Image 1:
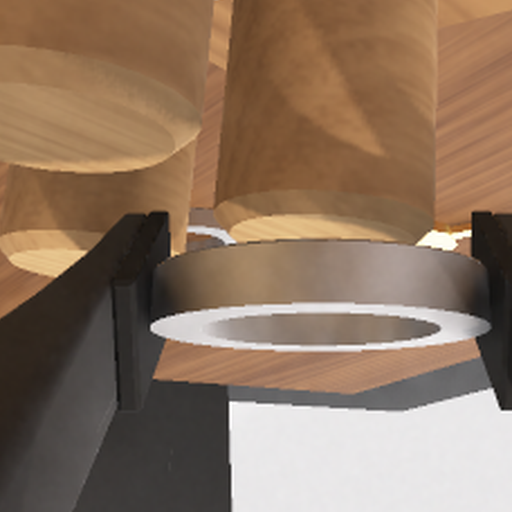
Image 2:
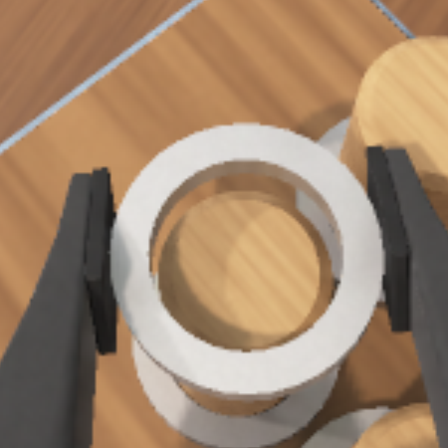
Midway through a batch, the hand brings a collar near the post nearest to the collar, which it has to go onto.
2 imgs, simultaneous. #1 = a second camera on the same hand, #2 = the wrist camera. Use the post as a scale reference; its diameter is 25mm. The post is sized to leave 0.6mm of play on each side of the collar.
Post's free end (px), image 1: [322, 239]
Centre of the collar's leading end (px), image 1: [320, 275]
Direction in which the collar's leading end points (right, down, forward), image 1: [0.00, -0.94, 0.33]
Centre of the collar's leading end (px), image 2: [246, 263]
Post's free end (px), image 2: [245, 271]
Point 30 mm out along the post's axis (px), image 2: [253, 211]
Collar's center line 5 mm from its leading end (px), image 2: [245, 254]
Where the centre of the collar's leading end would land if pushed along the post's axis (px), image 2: [245, 271]
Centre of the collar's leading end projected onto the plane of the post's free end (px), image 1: [322, 239]
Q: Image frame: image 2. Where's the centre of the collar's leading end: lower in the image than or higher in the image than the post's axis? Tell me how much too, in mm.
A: 0.1 mm higher
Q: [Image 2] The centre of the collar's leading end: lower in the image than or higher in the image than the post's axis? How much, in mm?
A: 0.1 mm higher
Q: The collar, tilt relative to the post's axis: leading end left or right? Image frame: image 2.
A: Right
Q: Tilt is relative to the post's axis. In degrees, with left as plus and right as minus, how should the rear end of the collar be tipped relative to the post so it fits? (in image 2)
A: -3.1°
